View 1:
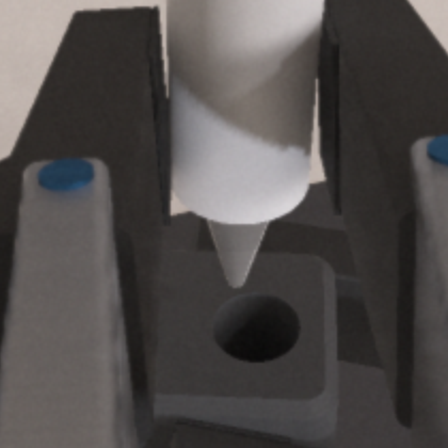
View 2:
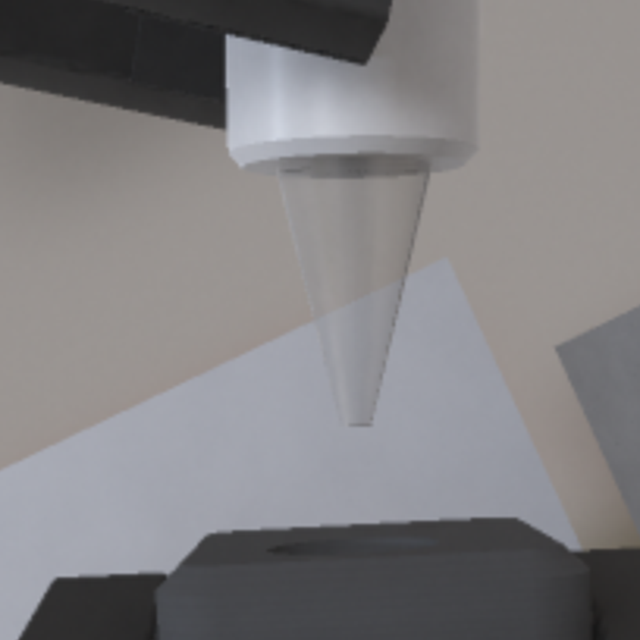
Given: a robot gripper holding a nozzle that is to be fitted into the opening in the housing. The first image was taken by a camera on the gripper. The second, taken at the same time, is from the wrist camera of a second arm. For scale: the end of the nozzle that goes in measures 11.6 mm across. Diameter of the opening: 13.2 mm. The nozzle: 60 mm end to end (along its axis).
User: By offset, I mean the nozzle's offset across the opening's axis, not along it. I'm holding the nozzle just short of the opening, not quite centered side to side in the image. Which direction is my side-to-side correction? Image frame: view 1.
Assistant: Rightward.
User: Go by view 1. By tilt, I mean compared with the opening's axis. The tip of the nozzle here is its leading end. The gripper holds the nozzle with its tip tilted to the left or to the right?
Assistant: The tip is tilted to the left.
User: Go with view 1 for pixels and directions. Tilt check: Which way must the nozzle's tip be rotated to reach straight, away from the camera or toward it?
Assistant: The tip must be rotated 2.1° away from the camera.
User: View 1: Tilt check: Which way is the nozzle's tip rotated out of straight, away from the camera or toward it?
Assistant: The tip is rotated 2.1° toward the camera.
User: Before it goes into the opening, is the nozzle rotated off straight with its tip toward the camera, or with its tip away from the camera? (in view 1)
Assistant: It's rotated with its tip toward the camera.
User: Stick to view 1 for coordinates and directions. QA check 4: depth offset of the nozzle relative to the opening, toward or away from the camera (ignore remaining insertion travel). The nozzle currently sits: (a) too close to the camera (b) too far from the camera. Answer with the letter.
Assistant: b
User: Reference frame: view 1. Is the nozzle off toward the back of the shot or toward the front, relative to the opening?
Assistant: Toward the back
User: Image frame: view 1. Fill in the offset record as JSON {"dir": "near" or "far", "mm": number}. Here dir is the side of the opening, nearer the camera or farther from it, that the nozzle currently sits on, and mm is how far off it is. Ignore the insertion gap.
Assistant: {"dir": "far", "mm": 1}
